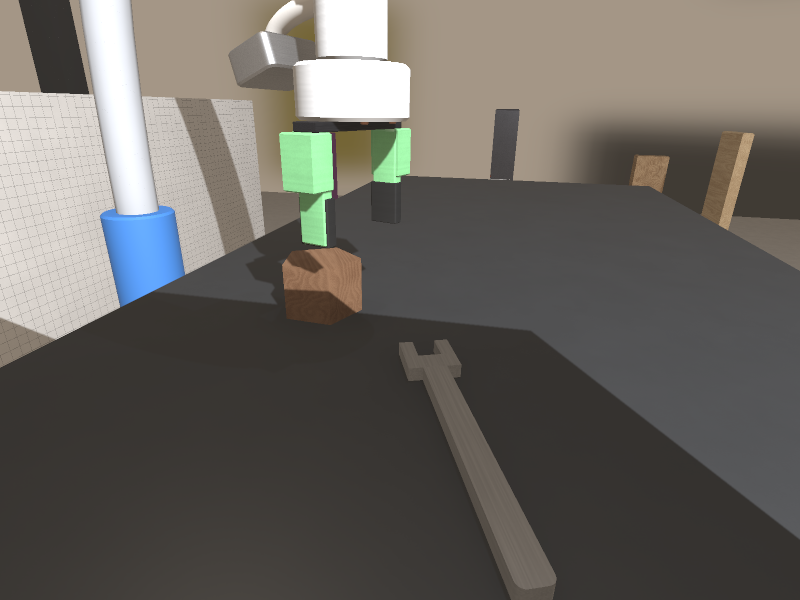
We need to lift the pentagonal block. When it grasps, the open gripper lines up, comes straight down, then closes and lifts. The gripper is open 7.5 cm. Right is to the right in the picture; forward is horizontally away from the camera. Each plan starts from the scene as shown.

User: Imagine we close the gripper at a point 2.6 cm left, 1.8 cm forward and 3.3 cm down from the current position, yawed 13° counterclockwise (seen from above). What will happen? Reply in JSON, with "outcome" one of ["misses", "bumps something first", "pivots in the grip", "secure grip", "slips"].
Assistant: {"outcome": "secure grip"}

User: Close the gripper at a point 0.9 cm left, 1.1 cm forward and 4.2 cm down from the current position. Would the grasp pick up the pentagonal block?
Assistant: Yes.

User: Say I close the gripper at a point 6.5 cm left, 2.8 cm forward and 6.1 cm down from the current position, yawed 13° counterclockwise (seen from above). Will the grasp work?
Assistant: No

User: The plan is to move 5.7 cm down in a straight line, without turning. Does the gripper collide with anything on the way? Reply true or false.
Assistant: false

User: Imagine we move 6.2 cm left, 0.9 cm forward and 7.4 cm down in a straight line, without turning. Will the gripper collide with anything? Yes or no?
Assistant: Yes

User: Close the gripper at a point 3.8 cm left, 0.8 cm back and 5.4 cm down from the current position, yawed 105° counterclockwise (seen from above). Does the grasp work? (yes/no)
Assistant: yes

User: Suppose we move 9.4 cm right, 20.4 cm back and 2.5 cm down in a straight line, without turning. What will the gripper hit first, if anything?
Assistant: Nothing

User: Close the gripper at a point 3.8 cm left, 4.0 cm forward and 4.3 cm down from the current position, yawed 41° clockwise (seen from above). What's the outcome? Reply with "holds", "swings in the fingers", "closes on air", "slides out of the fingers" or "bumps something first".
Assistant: holds

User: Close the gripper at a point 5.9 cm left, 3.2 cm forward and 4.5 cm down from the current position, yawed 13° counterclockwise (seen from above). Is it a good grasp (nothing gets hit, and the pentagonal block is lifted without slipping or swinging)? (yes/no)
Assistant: no

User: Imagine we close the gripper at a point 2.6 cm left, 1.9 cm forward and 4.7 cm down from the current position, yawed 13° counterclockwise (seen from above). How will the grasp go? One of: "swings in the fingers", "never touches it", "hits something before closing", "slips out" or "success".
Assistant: success
